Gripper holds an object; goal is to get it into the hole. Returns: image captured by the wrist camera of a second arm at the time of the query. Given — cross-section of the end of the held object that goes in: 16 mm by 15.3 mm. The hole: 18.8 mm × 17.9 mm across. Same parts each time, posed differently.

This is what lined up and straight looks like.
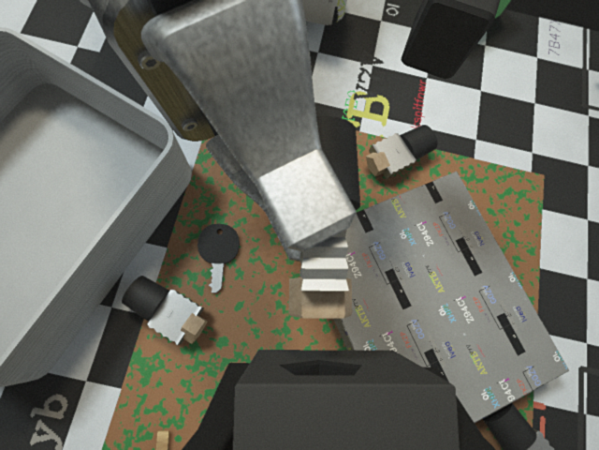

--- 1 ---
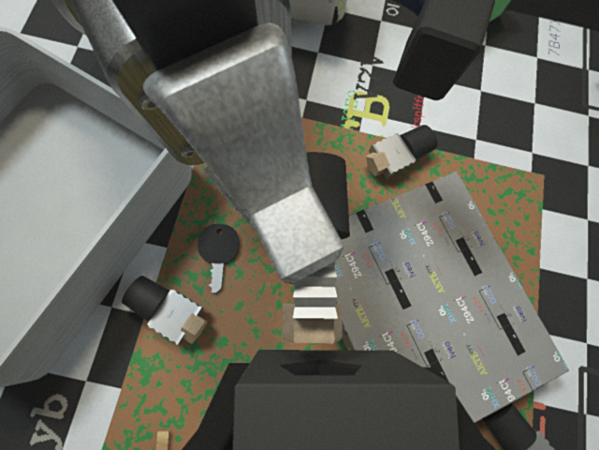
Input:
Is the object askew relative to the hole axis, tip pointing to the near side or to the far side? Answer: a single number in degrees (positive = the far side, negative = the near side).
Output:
-1
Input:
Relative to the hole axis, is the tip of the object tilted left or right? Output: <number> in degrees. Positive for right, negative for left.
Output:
0
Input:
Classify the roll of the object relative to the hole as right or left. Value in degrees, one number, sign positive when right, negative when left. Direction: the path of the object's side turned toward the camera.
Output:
0
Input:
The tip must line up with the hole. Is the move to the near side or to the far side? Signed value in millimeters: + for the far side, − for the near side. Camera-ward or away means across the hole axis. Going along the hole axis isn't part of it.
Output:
-6.6
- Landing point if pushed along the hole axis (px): [312, 362]

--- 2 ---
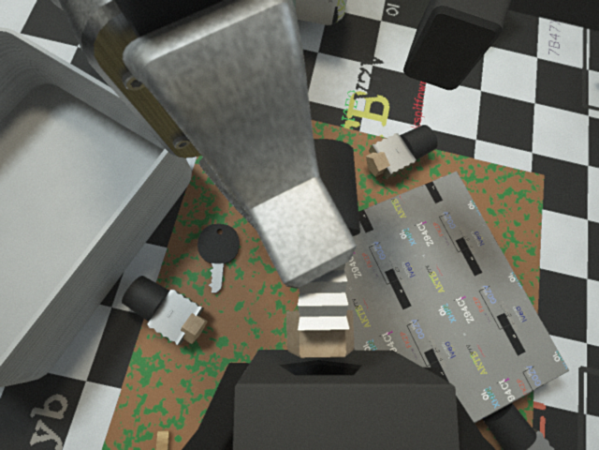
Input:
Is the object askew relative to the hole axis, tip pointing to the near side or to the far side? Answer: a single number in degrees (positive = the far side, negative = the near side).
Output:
0
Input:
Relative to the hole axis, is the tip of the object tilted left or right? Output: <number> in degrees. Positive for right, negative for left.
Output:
1
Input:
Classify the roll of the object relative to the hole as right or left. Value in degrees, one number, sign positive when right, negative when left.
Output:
-1
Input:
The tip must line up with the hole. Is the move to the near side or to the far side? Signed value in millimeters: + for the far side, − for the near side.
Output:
4.8
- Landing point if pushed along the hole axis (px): [321, 371]

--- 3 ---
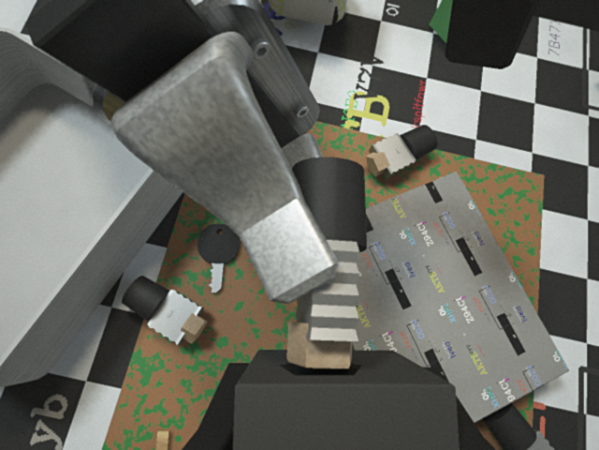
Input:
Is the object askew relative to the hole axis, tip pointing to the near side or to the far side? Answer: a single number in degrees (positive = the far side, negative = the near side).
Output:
-3
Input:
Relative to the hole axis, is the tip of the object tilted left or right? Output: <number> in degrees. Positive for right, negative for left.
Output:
-2
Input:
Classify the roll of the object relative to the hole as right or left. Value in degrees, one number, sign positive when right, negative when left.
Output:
7
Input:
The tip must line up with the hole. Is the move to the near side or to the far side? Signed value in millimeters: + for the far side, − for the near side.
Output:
2.1
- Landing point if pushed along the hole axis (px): [321, 369]

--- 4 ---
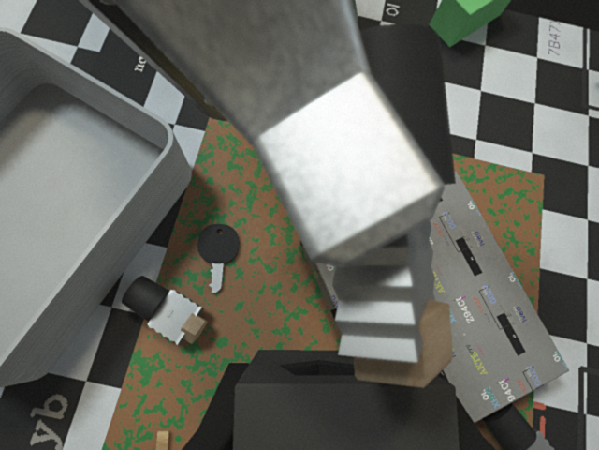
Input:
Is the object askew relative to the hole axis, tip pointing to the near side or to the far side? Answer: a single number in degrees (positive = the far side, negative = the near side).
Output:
14
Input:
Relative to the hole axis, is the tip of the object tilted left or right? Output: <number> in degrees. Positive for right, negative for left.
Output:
4
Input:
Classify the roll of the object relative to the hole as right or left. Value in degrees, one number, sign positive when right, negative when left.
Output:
-26
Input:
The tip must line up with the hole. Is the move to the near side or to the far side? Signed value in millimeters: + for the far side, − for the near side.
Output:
31.6
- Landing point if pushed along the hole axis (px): [399, 408]
